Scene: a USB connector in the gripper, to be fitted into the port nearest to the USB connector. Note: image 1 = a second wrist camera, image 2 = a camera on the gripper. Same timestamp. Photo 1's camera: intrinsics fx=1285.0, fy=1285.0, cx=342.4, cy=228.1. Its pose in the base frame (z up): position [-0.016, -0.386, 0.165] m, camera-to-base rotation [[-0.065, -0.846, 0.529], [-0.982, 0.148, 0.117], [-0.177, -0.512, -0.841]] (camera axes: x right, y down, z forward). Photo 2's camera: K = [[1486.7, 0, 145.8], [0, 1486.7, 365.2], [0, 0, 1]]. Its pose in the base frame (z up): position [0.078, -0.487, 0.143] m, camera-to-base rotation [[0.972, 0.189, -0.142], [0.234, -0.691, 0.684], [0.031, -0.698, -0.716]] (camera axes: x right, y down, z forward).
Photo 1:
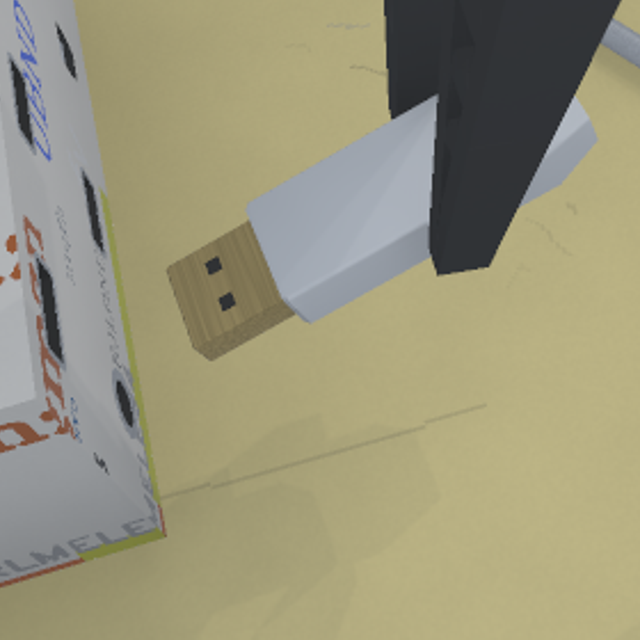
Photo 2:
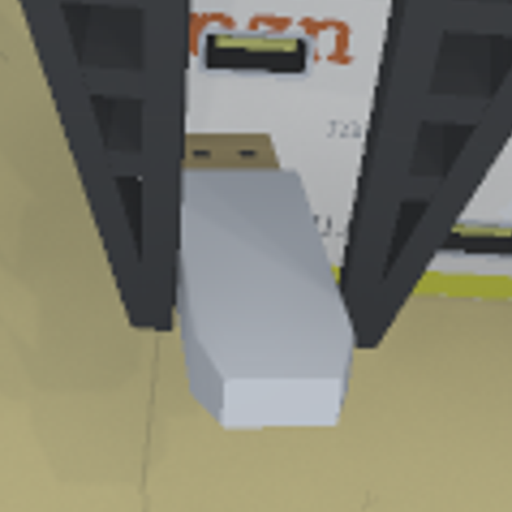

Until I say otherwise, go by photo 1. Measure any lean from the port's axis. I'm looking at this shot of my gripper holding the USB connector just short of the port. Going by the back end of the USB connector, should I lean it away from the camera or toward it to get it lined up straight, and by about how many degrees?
Away from the camera, 6°
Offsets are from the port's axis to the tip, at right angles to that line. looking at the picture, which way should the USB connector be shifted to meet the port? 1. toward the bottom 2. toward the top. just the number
2
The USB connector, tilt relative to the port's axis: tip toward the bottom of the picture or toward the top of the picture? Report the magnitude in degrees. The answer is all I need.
Down, 12°
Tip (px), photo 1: (187, 314)
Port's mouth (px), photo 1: (49, 310)
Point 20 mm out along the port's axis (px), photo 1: (212, 260)
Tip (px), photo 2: (217, 149)
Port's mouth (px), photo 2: (255, 54)
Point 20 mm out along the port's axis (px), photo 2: (254, 154)
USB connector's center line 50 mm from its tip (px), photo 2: (280, 396)
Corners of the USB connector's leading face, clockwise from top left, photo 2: (167, 131), (269, 132), (266, 167), (165, 167)
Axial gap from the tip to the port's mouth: 15.2 mm
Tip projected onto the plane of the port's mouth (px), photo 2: (220, 74)
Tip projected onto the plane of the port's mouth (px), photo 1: (64, 352)
